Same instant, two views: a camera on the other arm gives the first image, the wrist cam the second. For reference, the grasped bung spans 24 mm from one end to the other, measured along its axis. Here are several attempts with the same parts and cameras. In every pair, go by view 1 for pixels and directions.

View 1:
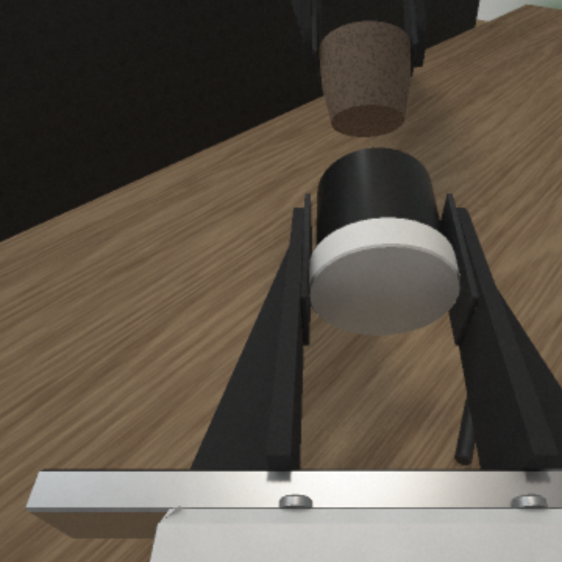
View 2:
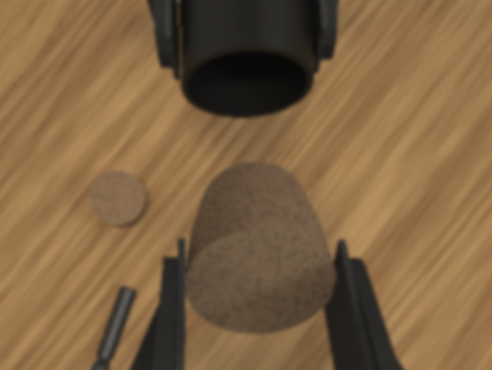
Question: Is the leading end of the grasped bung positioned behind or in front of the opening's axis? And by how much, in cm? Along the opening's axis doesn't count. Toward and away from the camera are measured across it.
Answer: in front, 0.26 cm
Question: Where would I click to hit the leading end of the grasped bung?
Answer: (367, 122)
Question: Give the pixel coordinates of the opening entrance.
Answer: (374, 194)

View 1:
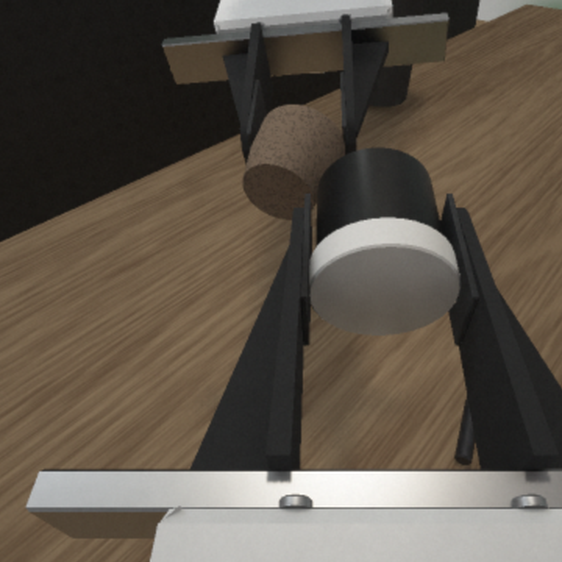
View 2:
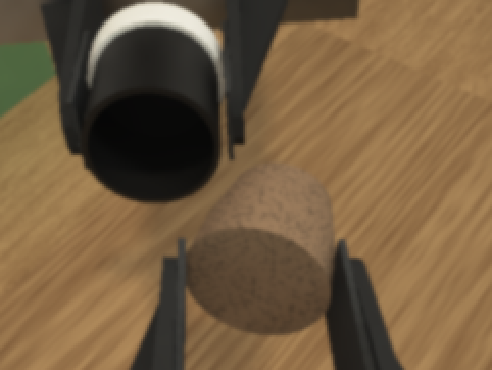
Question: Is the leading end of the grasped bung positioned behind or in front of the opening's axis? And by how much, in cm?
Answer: behind, 0.93 cm
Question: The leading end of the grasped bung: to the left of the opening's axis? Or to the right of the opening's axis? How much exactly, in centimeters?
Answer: left, 2.68 cm
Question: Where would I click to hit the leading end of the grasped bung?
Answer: (277, 193)
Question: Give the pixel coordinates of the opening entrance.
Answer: (374, 194)

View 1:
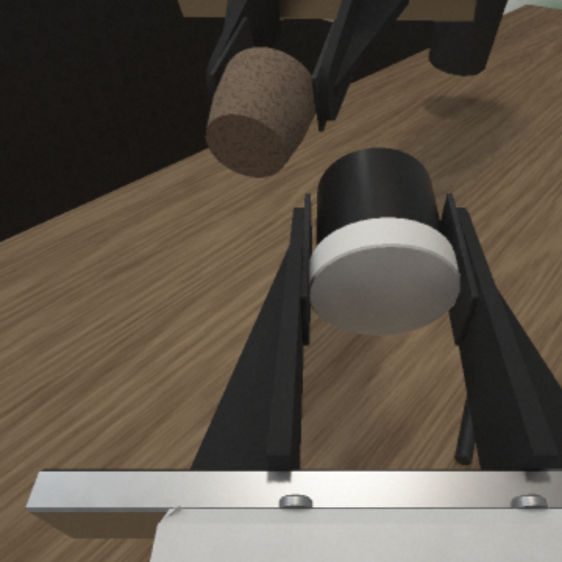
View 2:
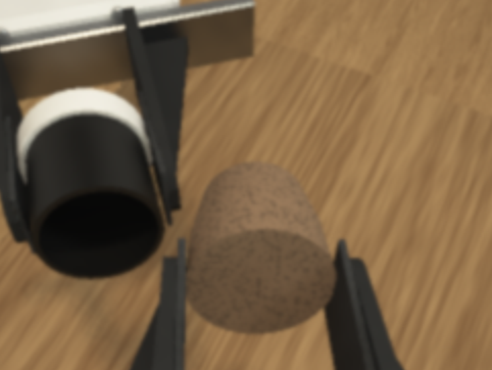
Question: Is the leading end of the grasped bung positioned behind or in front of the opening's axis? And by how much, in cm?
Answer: in front, 0.68 cm
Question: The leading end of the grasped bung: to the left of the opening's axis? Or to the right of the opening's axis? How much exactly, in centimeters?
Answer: left, 3.42 cm
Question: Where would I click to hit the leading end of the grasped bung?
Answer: (246, 148)
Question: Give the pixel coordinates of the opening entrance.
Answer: (374, 194)

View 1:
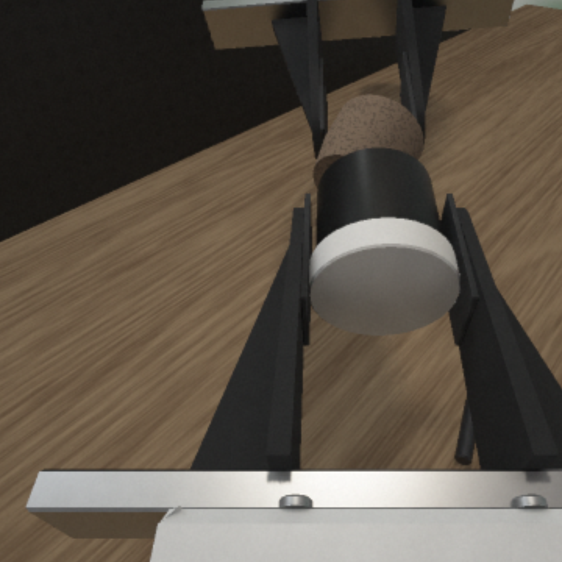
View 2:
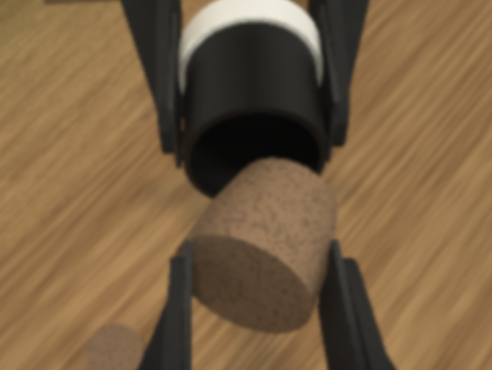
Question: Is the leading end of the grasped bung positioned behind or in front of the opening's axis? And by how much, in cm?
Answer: behind, 0.31 cm
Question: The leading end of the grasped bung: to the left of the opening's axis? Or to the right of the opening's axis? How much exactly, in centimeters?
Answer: left, 0.68 cm
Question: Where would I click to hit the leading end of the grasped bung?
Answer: (348, 186)
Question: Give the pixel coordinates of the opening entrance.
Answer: (374, 194)

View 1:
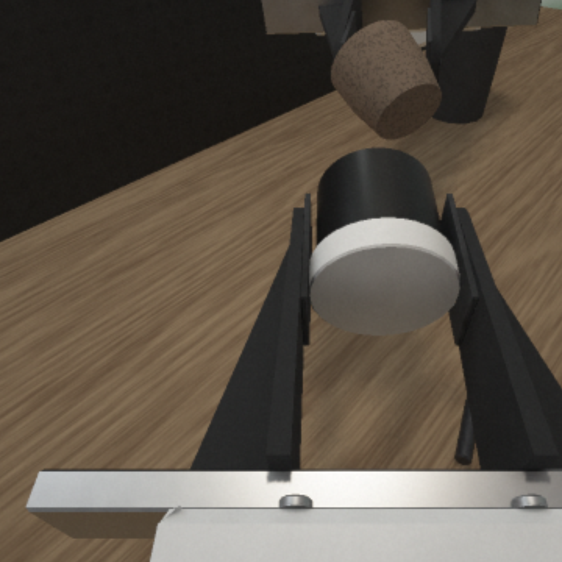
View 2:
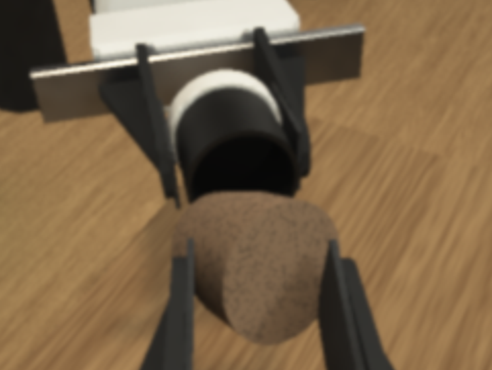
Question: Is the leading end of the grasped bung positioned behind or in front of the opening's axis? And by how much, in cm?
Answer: in front, 0.27 cm
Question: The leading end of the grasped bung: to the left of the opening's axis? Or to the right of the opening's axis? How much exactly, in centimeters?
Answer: right, 1.30 cm
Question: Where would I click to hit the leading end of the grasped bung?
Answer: (409, 113)
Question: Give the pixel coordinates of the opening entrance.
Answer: (374, 194)
